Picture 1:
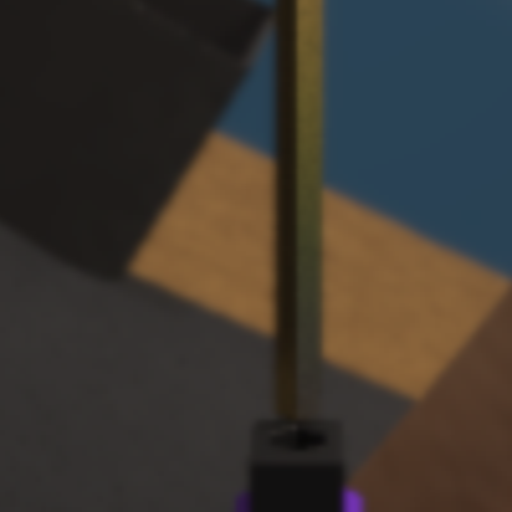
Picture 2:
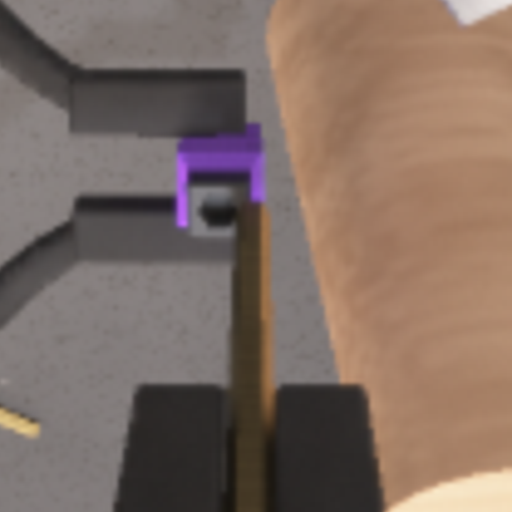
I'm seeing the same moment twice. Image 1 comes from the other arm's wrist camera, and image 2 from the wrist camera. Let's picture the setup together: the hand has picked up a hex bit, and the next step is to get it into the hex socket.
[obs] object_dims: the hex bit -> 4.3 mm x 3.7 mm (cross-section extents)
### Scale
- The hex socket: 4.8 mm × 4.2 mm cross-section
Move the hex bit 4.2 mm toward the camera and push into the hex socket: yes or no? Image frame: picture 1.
Yes. It's already straight, so go ahead.
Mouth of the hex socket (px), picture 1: [297, 437]
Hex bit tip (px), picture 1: [298, 412]
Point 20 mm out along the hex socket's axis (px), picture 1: [297, 195]
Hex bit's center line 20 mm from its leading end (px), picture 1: [297, 176]
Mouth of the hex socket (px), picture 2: [218, 211]
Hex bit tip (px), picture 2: [252, 212]
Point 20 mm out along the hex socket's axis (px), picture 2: [214, 272]
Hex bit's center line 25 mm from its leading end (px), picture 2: [251, 291]
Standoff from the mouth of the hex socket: 0.5 mm
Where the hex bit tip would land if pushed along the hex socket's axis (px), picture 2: [252, 211]
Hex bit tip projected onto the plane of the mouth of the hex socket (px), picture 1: [298, 417]
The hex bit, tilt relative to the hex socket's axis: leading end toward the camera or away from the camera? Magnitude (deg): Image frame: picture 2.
Toward, 0.1°
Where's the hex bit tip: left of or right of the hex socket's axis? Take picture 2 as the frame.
Right
